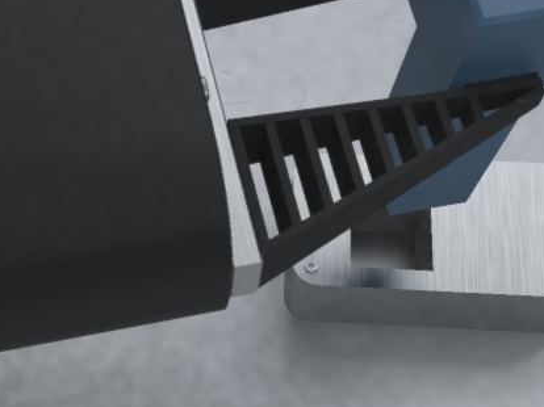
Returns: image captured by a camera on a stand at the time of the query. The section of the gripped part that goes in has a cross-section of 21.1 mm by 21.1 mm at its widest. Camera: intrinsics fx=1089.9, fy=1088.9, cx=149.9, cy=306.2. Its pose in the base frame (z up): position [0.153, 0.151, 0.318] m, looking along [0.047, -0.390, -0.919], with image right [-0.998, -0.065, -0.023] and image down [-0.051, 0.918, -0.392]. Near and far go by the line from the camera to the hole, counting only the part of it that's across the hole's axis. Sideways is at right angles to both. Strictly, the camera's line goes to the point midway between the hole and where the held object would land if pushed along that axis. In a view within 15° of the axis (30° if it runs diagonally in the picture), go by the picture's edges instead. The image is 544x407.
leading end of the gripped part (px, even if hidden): [416, 175]
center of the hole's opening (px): [391, 232]
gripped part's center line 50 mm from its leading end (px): [469, 70]
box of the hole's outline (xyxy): [350, 194, 433, 271]
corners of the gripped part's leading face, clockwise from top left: [371, 149], [441, 137], [462, 201], [390, 213]
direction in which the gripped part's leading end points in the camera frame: [-0.01, 0.36, 0.93]
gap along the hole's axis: 33.2 mm
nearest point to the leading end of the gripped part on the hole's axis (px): [413, 176]
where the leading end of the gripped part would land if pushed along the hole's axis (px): [393, 231]

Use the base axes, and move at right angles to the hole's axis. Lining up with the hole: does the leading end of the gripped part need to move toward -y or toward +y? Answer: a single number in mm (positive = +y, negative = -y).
0.3

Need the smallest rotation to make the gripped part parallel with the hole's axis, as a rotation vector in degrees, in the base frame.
[2, 2, 0]

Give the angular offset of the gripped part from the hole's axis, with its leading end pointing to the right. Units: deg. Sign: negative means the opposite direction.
-2.7

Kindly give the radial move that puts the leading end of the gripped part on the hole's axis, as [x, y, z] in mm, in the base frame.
[0.8, 0.3, 0.0]

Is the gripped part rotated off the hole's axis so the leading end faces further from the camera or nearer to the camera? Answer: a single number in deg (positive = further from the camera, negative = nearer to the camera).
1.0

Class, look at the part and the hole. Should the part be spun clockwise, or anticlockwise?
clockwise

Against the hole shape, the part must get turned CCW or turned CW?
CW
